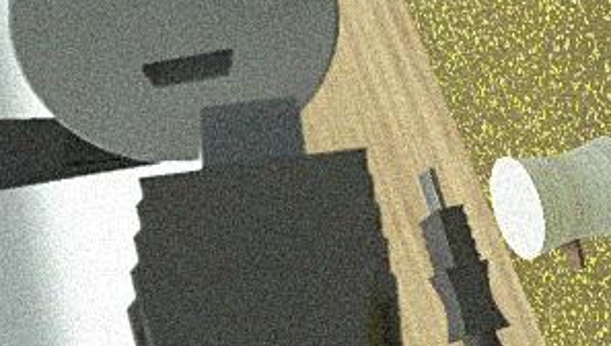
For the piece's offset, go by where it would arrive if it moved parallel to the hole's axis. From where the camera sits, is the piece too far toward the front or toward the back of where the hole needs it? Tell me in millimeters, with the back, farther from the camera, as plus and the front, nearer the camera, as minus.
-1.4 mm
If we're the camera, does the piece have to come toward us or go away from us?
away from us
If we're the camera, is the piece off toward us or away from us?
toward us
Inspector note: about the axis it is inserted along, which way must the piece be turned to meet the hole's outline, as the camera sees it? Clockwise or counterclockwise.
counterclockwise
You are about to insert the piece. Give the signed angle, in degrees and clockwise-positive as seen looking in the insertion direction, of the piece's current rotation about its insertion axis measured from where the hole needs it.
+3°
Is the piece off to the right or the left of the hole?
It's off to the right.
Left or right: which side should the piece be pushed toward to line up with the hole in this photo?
left
